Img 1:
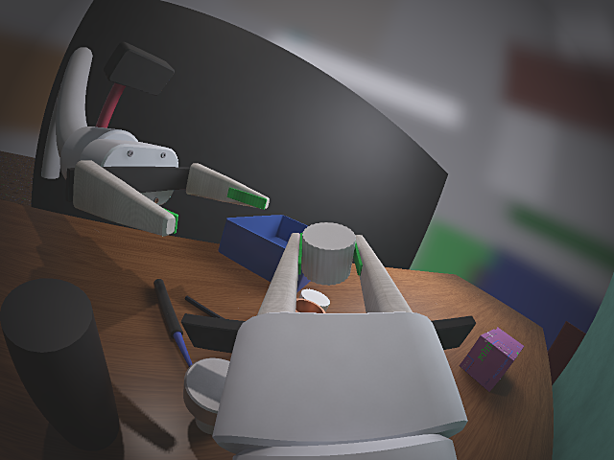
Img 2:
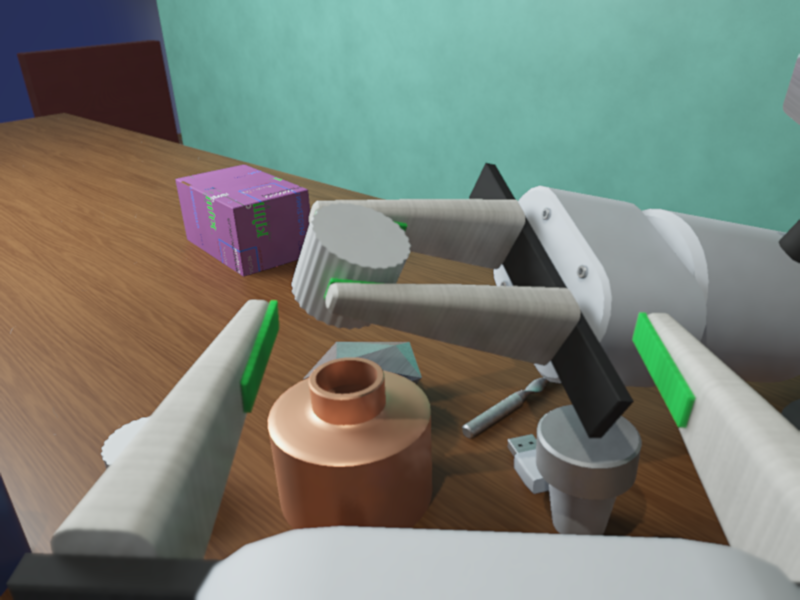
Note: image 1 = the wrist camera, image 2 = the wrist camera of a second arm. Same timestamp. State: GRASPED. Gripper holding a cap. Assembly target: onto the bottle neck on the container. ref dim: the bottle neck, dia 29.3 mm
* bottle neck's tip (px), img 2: (346, 376)
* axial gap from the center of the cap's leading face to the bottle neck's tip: 35 mm
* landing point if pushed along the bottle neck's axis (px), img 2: (346, 376)
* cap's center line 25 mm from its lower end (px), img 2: (359, 241)
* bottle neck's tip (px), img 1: (308, 308)
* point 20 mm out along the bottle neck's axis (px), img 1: (318, 286)
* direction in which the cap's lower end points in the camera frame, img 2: [-0.32, 0.72, 0.62]
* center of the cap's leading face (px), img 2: (339, 294)
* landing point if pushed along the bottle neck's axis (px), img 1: (308, 308)
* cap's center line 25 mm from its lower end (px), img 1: (328, 238)
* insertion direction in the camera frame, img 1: [-0.35, 0.91, 0.21]
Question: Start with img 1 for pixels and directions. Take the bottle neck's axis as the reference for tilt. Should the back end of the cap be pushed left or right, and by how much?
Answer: Right, 13.8°
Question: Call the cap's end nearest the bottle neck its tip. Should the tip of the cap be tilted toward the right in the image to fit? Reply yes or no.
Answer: no
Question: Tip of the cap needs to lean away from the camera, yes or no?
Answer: No
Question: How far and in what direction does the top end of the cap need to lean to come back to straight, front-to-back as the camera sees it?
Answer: 21.6° away from the camera
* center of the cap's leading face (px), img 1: (326, 268)
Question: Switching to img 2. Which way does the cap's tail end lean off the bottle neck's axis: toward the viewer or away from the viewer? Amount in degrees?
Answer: toward, 17.0 degrees
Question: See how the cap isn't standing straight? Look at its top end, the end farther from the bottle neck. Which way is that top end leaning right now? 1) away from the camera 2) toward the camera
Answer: 2
